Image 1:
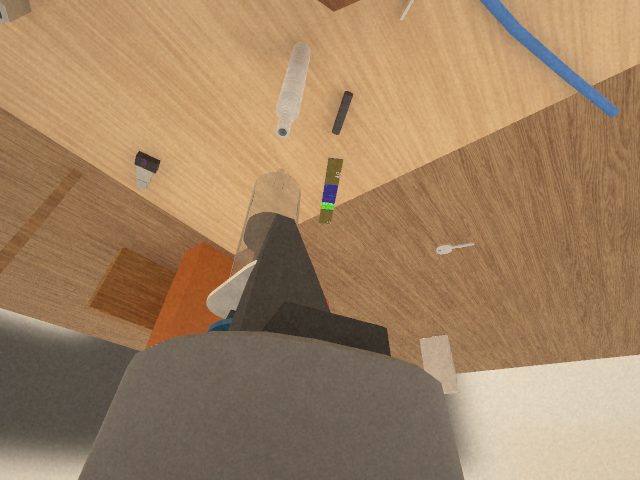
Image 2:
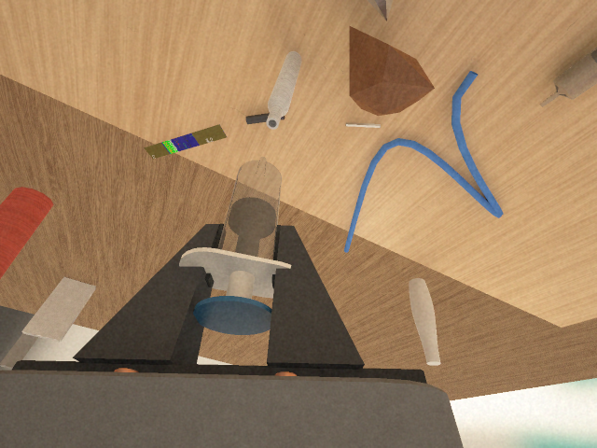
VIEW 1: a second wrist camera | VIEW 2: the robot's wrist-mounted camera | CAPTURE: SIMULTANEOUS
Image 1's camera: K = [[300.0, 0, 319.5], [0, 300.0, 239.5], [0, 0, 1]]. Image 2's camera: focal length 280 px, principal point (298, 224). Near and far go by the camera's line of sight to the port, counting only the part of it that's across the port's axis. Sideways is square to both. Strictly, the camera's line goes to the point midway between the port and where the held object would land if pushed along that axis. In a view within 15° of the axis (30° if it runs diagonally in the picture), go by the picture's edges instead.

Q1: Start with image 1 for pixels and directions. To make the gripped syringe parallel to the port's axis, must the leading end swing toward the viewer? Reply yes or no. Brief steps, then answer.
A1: If it were straight, the gripped syringe would be seen about 41° from end-on
It's seen about 36° from end-on
Its rear end leans 41 - 36 = 5° toward the viewer, so its leading end points away from the viewer
So: yes
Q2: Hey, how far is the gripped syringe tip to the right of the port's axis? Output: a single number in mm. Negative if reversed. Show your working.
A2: Leading end at (281, 171), port at (282, 132)
Gap along the axis ≈ 30.0 mm
Pushed straight in, it lands at (288, 135)
Its miss has a component of 7.0 px to the right
Scale that way ≈ 1.91 px/mm
Offset = 7.0 / 1.91 = 3.7 mm
So: 3.7
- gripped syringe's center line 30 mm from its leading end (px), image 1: (273, 214)
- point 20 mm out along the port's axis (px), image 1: (276, 155)
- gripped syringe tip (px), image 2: (263, 159)
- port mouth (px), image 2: (272, 123)
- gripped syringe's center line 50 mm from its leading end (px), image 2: (249, 234)
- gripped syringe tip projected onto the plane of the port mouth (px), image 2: (272, 129)
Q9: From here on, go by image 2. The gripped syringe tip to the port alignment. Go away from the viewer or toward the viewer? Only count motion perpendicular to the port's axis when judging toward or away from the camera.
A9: toward
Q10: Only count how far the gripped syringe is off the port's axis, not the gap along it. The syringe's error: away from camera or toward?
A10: Away from the camera.
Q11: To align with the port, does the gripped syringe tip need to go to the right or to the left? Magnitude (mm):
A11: left, 1.2 mm
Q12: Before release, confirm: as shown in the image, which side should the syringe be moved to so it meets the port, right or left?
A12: Left
